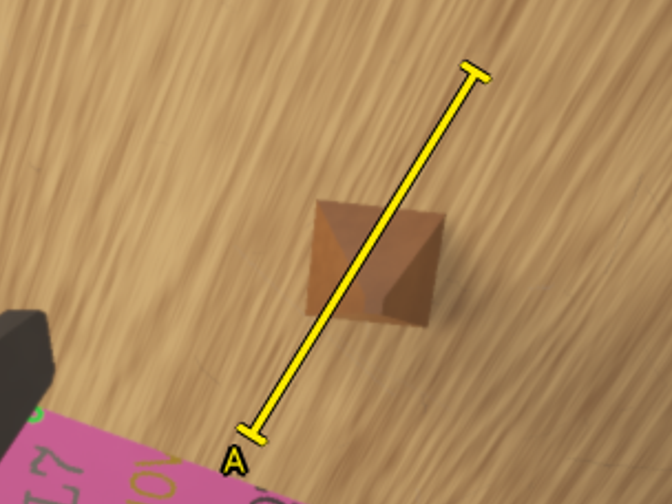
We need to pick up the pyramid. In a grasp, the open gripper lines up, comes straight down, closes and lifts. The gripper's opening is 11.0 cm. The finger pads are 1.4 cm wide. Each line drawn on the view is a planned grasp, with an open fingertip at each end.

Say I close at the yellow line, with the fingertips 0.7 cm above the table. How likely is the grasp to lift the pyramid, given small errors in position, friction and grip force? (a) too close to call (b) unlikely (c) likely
b
